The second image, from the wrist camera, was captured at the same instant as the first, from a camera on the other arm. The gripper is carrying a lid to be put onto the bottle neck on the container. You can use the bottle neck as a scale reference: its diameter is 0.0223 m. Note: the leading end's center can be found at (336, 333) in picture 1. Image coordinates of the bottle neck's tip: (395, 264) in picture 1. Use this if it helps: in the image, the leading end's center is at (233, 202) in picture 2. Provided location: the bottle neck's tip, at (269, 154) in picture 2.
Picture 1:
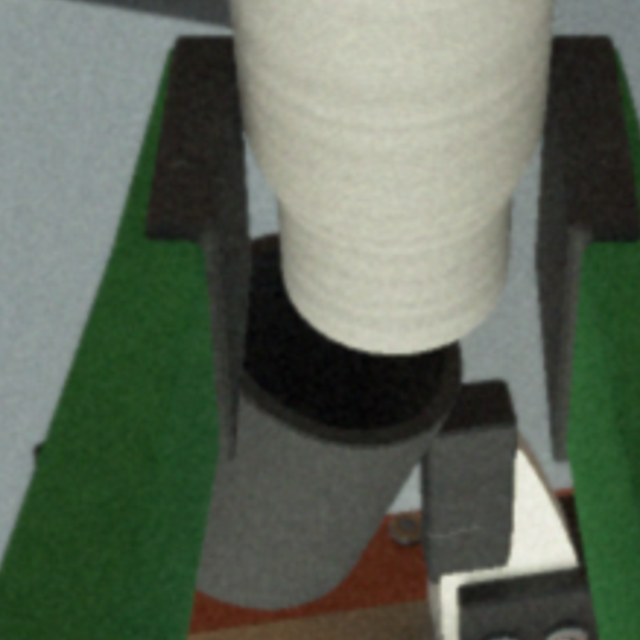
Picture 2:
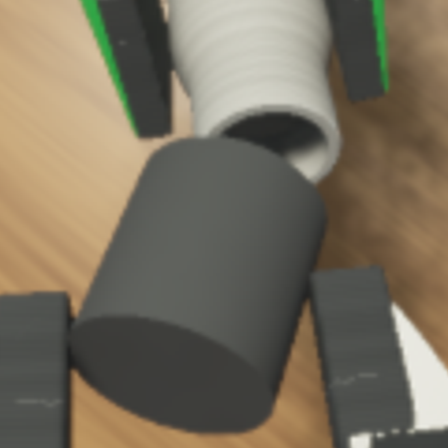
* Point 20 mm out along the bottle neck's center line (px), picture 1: (397, 381)
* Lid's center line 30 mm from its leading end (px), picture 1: (250, 495)
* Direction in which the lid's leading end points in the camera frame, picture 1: [0.33, -0.67, -0.66]
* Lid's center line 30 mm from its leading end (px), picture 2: (169, 376)
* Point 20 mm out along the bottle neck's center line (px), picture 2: (285, 260)
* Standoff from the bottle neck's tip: 9 mm
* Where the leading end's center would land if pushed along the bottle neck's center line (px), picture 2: (227, 155)
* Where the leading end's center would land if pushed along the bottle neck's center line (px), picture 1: (333, 276)
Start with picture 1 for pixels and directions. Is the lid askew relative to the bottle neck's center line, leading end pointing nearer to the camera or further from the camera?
Further
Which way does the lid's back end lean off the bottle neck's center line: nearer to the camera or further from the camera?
Nearer
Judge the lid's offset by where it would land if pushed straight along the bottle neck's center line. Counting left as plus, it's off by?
6 mm
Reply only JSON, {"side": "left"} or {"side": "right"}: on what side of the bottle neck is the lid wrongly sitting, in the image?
{"side": "left"}
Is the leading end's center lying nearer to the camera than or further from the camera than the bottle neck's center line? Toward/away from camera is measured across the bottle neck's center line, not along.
Nearer
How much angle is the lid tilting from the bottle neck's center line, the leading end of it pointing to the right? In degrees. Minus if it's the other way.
21
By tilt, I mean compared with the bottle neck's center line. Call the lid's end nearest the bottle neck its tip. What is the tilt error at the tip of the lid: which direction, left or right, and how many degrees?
Right, 21°
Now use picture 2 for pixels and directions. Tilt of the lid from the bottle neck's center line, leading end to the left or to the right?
Right
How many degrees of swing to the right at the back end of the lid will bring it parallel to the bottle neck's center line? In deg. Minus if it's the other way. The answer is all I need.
21
